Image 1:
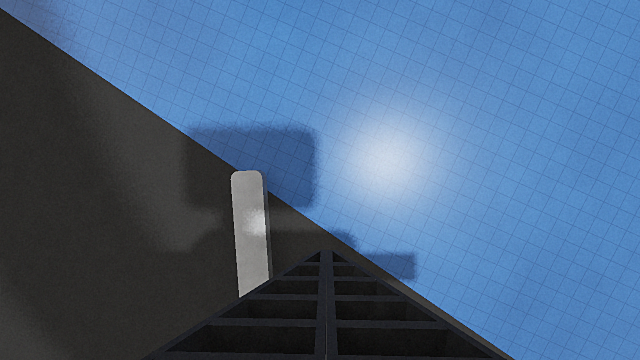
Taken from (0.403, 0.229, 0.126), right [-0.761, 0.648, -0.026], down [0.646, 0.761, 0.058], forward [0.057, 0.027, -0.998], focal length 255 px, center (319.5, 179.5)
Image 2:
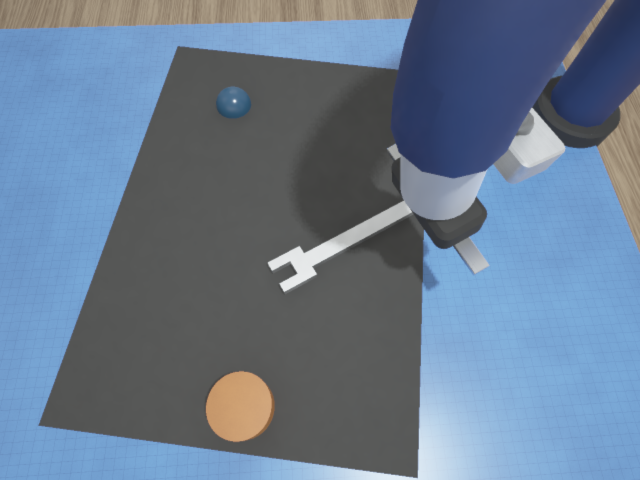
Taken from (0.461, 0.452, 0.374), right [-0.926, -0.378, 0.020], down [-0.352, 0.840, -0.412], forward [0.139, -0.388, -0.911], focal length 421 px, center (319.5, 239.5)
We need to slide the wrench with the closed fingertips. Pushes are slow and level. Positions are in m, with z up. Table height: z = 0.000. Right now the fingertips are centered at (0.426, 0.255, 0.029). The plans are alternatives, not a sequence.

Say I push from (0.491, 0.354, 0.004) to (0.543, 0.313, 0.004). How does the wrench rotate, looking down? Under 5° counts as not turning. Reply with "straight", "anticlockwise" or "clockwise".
clockwise

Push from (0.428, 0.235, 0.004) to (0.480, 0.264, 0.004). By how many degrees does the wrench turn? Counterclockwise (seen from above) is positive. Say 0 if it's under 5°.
12

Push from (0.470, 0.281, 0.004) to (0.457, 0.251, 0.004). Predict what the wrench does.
It slides along with almost no turn.

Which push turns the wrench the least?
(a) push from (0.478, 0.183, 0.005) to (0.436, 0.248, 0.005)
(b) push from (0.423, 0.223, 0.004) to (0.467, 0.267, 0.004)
(b)

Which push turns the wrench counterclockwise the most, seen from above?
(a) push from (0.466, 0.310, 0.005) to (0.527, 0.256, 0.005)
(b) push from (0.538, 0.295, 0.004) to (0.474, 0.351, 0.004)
(b)

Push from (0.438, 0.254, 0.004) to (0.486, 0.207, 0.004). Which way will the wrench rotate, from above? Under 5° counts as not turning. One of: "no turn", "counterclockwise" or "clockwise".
counterclockwise

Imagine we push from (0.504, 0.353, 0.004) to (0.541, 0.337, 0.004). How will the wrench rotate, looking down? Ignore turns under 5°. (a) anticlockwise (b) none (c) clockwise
c

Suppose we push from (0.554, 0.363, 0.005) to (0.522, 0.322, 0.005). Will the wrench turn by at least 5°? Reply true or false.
false

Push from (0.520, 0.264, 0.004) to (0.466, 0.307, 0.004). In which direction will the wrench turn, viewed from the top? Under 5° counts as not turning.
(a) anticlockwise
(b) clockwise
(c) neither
a

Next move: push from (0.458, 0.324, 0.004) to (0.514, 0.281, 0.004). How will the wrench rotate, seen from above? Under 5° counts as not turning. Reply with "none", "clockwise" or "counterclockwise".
clockwise
